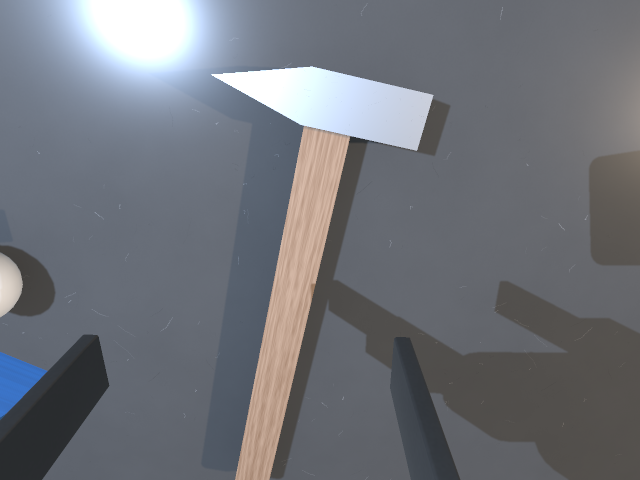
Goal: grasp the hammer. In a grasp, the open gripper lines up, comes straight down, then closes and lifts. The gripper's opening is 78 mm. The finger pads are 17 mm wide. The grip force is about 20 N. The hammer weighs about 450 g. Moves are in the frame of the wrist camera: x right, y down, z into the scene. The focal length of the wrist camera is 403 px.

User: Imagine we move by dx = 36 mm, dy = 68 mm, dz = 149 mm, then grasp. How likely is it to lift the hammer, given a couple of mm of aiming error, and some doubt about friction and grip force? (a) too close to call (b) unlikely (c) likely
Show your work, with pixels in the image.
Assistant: Open fingertips: (284, 395) and (405, 396)
Their height above the table: 9 mm
Way in: a finger hits the hammer at (277, 416).
Answer: b
